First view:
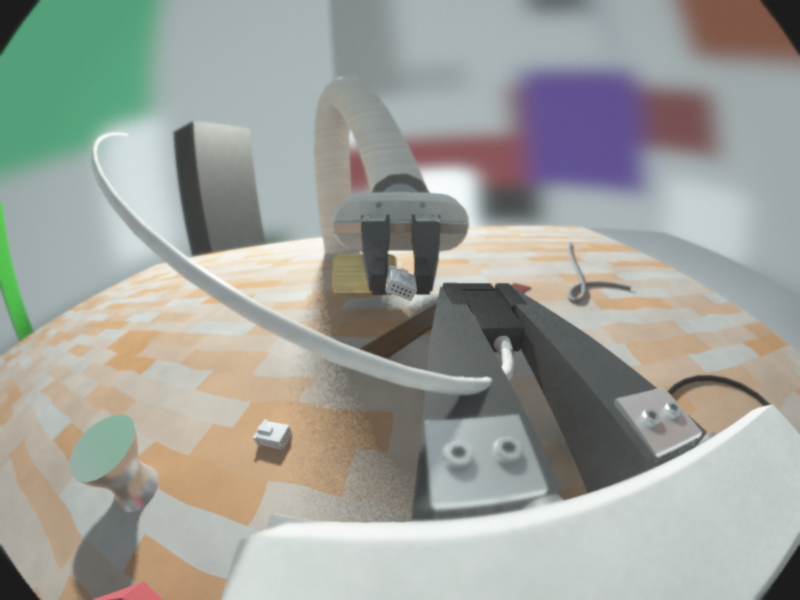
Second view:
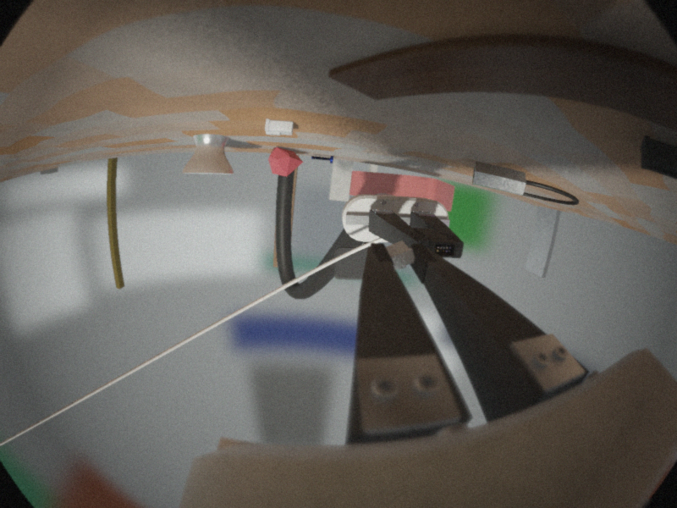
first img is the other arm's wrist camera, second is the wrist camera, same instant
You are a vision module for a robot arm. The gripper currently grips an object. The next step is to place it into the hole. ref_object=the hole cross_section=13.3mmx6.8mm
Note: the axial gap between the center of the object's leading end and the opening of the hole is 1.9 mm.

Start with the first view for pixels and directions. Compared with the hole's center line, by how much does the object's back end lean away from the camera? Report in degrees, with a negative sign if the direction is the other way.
-3

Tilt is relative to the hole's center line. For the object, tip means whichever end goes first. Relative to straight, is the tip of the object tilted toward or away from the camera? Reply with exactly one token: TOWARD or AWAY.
AWAY

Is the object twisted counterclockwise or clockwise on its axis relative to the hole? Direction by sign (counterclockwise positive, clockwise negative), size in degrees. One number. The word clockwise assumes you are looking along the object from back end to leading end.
23

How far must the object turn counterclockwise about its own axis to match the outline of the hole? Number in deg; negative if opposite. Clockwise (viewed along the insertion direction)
-23

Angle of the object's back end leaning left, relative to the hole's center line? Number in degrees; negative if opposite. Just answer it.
-1

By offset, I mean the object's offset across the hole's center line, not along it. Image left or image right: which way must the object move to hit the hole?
Image right

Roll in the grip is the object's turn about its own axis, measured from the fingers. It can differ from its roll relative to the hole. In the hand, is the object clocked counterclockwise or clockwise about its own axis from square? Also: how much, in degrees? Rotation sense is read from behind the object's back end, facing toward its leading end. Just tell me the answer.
23 deg counterclockwise

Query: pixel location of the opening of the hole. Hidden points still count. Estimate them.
(473, 292)

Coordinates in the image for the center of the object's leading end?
(401, 290)

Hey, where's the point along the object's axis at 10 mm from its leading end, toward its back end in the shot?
(401, 281)

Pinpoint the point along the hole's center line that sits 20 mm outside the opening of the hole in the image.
(464, 277)

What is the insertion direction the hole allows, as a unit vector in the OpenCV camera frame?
[0.00, 0.41, -0.91]

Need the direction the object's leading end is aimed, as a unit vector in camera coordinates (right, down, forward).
[0.00, 0.45, -0.89]

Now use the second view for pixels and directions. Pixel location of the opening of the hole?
(444, 250)

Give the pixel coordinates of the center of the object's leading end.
(393, 249)

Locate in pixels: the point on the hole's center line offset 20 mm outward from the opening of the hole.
(460, 261)

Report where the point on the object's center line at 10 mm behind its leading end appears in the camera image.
(397, 256)

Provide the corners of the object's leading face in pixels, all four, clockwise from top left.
(380, 248), (402, 240), (405, 250), (383, 259)

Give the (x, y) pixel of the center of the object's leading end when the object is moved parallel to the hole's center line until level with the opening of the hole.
(392, 248)

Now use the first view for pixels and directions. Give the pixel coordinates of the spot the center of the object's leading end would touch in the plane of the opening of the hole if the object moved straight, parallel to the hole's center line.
(401, 292)
